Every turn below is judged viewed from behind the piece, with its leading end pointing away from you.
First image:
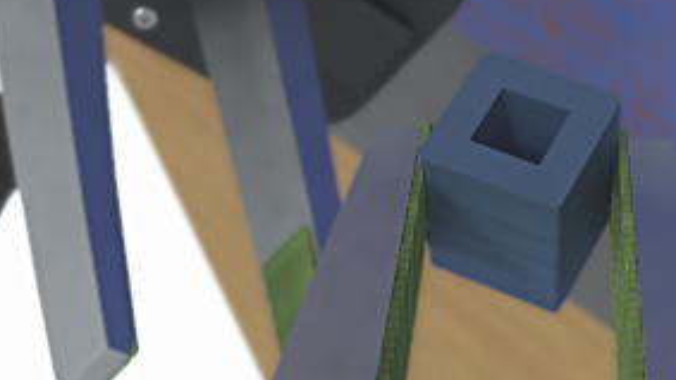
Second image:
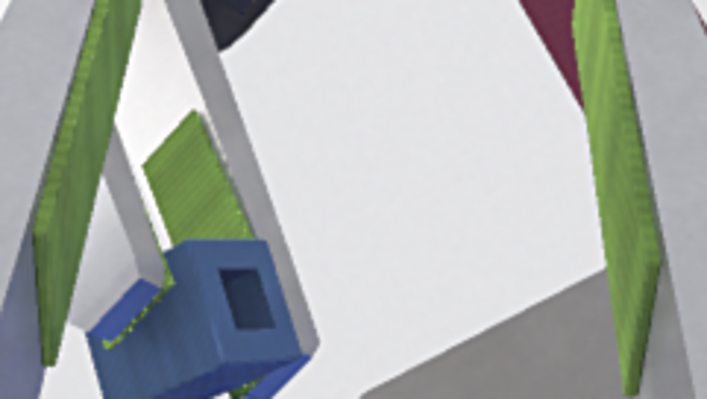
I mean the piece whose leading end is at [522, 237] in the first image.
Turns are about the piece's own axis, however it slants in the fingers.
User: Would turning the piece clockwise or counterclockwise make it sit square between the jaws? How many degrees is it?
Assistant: Counterclockwise, 23 degrees
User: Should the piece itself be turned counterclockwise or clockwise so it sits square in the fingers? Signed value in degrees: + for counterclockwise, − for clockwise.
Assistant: 23
